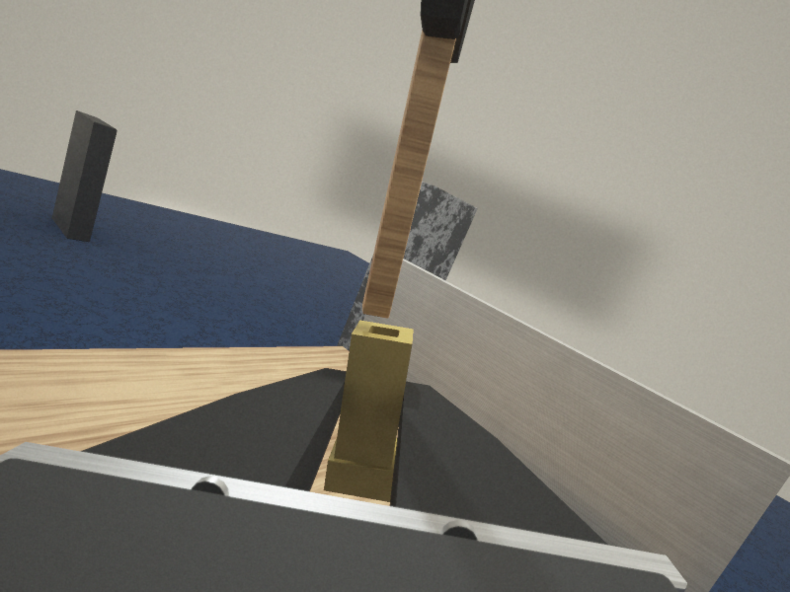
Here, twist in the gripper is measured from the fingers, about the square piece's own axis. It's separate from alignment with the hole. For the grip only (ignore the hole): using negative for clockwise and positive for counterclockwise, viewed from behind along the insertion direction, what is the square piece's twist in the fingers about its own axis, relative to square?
13°
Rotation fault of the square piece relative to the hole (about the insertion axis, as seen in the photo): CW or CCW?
CCW
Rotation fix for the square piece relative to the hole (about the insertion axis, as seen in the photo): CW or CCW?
CW
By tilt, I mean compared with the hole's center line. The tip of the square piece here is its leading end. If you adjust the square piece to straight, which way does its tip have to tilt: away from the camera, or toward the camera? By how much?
Toward the camera, 8 degrees
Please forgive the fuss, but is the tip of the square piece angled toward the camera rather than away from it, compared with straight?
No
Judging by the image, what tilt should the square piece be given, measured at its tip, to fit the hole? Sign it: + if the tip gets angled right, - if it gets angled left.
4°
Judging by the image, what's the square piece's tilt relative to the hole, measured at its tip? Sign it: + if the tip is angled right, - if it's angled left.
-4°
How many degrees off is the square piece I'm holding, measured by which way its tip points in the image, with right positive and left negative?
-4°
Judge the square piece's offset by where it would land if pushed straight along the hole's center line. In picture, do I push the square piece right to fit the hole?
Yes
